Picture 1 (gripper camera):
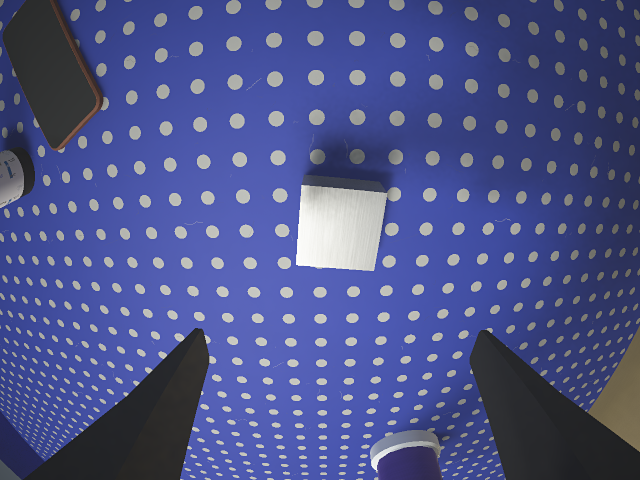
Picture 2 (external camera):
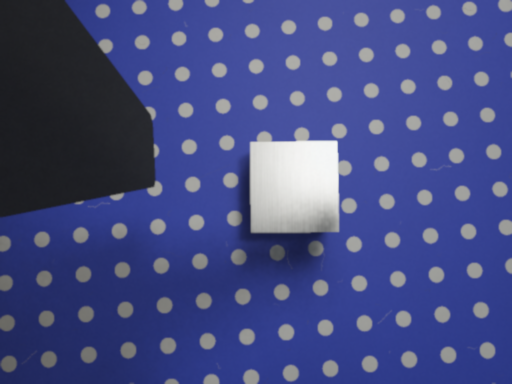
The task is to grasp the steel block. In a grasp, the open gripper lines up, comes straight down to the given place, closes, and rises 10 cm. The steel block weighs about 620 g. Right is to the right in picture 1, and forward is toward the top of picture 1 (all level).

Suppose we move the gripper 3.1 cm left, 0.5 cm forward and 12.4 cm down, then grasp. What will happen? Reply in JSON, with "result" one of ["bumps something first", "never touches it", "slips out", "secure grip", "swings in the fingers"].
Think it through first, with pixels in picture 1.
Open fingertips: (217, 214) and (361, 216)
Their height above the table: 0.9 cm
Way in: a finger hits the steel block at (365, 217).
Answer: {"result": "bumps something first"}
